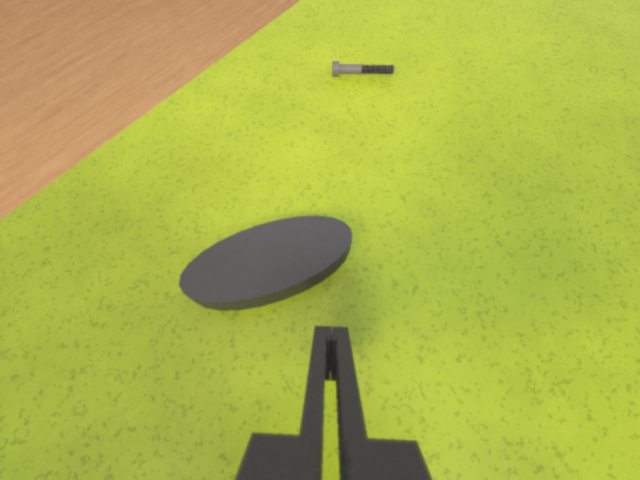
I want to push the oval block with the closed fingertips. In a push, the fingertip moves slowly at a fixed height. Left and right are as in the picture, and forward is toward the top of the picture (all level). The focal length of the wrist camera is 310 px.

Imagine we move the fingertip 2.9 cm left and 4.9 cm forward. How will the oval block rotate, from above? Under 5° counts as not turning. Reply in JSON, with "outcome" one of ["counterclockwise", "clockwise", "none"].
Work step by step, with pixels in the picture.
The push goes from (330, 344) to (280, 256).
In the picture, it goes mostly up.
The center of mass is at (271, 262).
The push's line passes right of the center of mass.
Pushing up, right of the center of mass, turns it counterclockwise.
Answer: {"outcome": "counterclockwise"}

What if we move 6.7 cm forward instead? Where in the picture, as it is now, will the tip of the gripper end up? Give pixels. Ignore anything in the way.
(328, 229)

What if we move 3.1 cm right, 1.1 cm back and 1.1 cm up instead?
(398, 365)
